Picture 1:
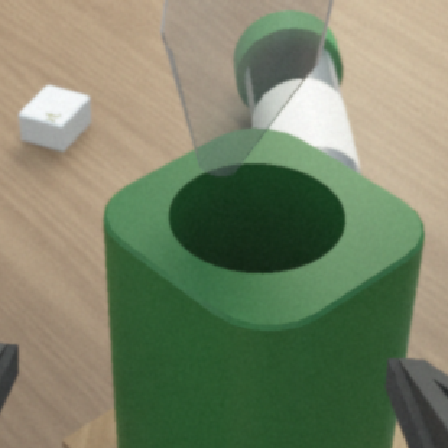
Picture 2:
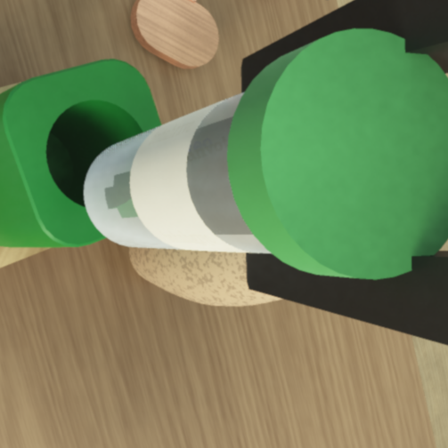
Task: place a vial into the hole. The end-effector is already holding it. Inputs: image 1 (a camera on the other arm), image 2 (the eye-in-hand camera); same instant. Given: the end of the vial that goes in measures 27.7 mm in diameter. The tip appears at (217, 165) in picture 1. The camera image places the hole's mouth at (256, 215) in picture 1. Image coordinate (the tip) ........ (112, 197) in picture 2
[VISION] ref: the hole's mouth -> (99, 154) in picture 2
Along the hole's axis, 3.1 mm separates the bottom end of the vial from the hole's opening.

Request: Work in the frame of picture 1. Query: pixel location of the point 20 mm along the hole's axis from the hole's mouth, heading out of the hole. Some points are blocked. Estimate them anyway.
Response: (260, 121)
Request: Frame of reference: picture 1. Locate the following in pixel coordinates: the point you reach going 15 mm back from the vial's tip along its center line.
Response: (231, 92)
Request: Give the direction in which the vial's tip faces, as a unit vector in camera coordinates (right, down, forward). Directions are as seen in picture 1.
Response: [-0.15, 0.75, 0.65]
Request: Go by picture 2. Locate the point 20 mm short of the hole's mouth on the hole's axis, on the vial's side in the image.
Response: (130, 147)
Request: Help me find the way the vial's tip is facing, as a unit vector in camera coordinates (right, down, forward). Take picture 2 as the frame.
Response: [-0.42, 0.03, 0.91]
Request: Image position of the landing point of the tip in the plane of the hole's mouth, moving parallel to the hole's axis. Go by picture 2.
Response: (107, 198)
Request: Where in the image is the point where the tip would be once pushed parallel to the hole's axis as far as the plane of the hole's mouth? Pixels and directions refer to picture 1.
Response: (217, 179)
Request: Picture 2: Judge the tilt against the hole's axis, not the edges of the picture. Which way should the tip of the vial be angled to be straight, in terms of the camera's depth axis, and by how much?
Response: Toward the camera, 10°
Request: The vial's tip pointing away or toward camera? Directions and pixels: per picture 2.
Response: away
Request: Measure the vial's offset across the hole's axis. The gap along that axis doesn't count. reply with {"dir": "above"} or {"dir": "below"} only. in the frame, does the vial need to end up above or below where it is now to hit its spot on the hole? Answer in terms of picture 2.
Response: {"dir": "above"}
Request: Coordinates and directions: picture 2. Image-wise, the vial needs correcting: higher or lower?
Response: Higher
